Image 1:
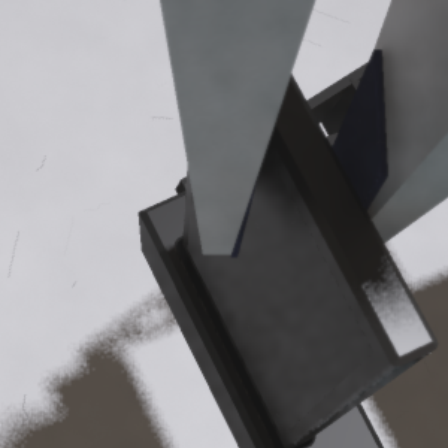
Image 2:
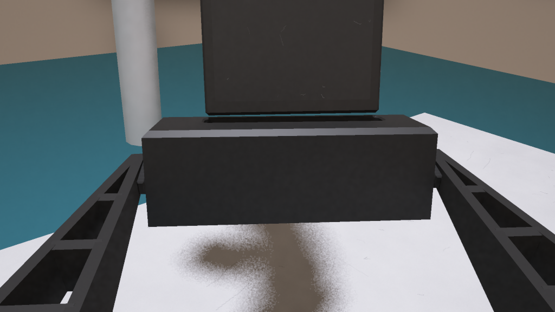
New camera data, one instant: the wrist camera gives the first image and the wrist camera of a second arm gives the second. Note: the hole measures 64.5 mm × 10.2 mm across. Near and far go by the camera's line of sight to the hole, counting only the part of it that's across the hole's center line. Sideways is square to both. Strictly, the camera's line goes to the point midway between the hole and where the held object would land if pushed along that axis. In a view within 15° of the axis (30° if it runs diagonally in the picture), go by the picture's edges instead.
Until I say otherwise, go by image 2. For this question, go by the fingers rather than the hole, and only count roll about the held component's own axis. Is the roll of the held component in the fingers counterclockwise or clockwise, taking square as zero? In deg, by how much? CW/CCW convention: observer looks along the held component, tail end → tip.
counterclockwise, 25°
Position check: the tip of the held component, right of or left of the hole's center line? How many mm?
left, 1 mm
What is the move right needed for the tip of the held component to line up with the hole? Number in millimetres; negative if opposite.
1
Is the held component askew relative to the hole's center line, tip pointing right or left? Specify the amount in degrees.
0°
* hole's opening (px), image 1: (243, 339)
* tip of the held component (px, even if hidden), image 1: (244, 339)
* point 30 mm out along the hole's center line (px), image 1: (255, 306)
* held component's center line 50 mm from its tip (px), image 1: (268, 278)
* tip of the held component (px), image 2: (292, 113)
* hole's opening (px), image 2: (293, 119)
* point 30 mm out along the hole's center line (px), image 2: (294, 33)
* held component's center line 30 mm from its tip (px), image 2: (292, 26)
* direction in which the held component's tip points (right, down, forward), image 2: [0.01, 0.97, 0.25]
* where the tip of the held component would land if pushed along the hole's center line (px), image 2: (292, 119)
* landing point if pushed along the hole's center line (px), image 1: (243, 341)
